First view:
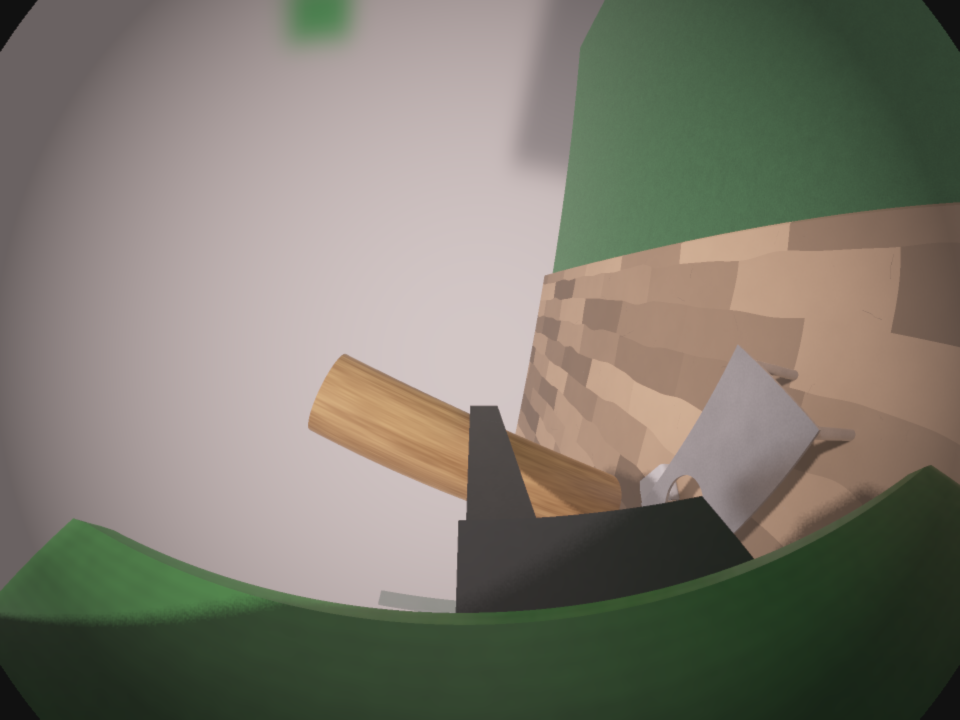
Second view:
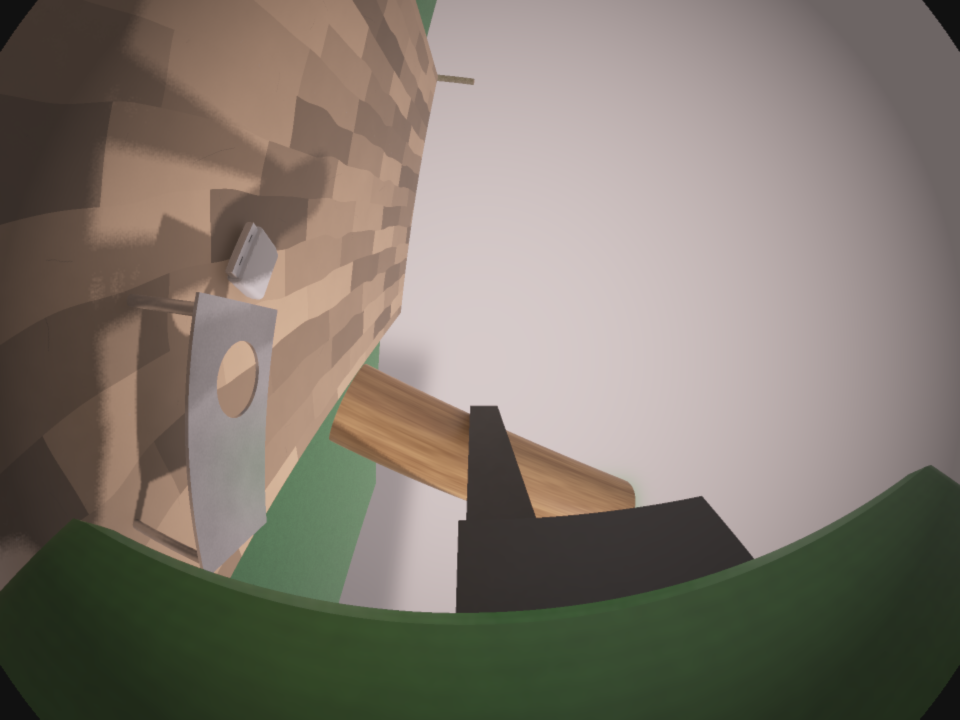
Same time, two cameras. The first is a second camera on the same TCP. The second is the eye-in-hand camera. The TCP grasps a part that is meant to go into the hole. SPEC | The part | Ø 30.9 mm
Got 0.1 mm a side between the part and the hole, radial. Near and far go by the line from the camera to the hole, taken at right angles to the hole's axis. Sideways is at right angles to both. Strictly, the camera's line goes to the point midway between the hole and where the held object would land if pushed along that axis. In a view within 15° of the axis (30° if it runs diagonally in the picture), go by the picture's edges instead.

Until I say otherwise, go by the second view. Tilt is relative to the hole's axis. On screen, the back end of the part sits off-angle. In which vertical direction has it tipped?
Down
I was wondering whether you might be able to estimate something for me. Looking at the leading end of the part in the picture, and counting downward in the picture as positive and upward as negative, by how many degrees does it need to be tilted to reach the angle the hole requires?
+16°
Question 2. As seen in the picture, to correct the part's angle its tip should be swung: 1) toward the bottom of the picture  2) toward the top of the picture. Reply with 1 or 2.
1
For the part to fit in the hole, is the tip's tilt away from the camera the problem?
No
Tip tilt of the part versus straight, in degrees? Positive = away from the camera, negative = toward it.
-8°
